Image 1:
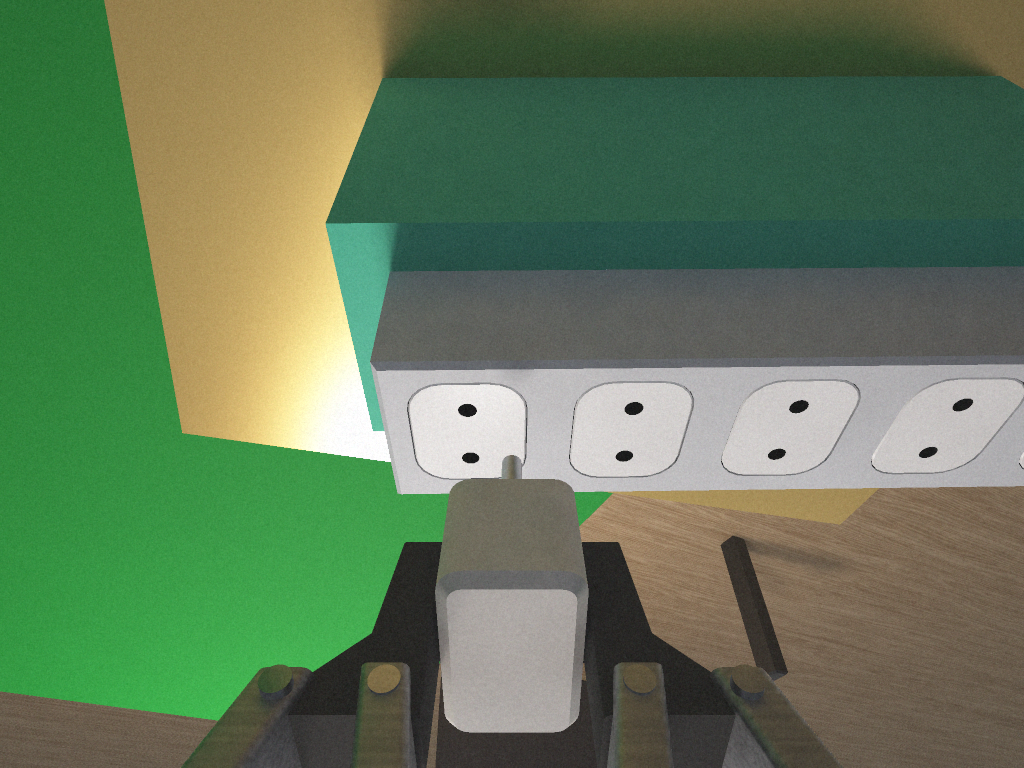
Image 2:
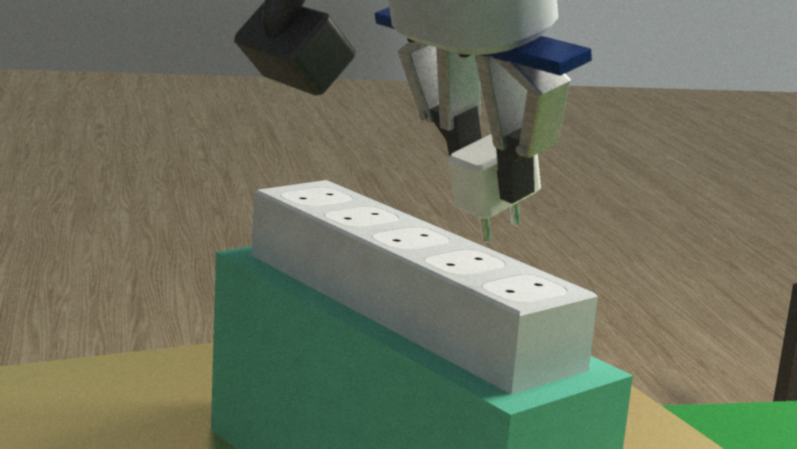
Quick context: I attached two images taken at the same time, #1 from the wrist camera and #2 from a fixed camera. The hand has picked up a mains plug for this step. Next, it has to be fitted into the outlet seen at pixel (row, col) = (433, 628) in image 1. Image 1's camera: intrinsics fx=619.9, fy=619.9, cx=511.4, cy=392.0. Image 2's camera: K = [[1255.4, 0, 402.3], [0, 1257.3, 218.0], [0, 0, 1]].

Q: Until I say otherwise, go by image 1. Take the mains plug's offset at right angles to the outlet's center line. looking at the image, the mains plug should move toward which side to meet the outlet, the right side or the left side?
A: the right side
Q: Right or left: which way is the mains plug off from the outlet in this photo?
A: It's off to the left.
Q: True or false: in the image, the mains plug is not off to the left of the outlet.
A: False
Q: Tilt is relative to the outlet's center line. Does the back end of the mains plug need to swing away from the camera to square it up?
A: Yes
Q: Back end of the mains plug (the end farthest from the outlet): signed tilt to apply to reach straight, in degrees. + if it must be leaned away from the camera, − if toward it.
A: 16°
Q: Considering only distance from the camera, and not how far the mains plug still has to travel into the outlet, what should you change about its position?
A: Move it farther from the camera
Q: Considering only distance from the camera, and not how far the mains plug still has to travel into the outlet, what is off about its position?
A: It is too close to the camera
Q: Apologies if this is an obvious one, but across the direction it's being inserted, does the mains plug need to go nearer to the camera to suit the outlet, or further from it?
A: further
